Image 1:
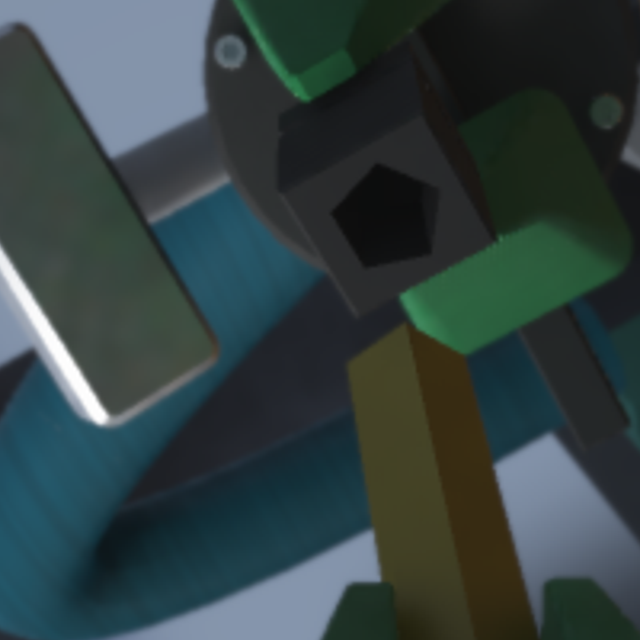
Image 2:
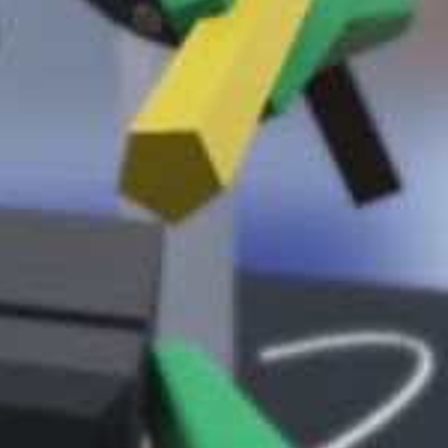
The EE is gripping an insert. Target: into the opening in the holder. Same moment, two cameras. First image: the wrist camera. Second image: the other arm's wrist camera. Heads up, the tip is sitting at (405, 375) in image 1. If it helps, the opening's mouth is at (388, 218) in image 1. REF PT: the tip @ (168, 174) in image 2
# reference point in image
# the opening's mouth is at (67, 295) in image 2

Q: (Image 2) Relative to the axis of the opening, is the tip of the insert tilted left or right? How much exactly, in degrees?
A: left, 7°
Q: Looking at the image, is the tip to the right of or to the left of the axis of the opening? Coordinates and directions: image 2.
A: right
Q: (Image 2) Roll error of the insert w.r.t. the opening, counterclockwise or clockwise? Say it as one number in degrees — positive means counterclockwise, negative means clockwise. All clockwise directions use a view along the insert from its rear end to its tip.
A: -10
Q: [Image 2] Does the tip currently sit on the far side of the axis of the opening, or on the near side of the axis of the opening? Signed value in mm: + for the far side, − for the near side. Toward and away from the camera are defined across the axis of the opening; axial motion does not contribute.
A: -4
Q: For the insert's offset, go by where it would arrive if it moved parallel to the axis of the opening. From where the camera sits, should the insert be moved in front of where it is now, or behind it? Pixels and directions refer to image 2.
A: behind
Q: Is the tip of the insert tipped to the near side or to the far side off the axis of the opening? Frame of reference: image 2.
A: far side
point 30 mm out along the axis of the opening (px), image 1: (409, 368)
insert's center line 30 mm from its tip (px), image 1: (457, 623)
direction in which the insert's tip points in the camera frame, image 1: [-0.08, -0.60, 0.80]
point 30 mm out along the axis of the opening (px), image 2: (113, 142)
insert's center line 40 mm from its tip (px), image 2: (248, 25)
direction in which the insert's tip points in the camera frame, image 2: [-0.35, 0.42, -0.84]
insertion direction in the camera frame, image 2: [-0.23, 0.43, -0.87]
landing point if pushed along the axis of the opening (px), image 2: (147, 271)
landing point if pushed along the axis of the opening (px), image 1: (394, 287)
